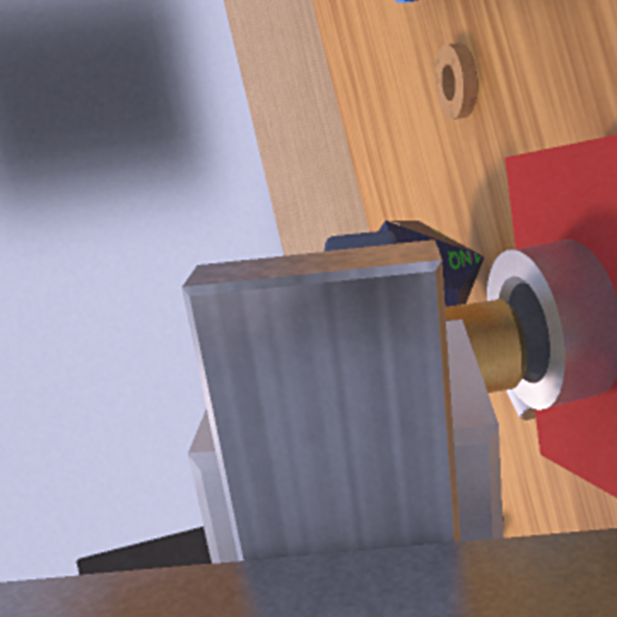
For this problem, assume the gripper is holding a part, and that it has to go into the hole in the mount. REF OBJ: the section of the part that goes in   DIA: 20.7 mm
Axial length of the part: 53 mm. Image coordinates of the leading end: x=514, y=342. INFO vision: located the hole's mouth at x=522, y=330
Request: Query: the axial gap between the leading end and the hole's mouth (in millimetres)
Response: 1.4 mm
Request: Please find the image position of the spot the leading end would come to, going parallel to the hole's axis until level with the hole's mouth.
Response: x=519, y=341
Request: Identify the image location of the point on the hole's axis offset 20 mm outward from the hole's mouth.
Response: x=439, y=348
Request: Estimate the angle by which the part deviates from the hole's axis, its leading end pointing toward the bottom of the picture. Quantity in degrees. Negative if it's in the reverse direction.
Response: 4
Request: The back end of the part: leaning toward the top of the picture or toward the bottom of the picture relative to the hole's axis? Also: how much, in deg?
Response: Up, 4 degrees
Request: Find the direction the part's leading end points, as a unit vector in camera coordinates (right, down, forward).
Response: [0.98, -0.15, 0.10]
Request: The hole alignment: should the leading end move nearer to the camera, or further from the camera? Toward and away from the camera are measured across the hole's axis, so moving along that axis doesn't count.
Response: Nearer
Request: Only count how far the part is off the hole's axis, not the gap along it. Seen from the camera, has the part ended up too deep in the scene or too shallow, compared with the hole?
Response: Too deep
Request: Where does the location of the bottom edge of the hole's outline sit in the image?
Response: x=532, y=375
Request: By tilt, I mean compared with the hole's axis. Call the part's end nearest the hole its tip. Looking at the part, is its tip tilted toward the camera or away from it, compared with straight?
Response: toward
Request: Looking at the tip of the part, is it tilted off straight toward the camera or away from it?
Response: Toward
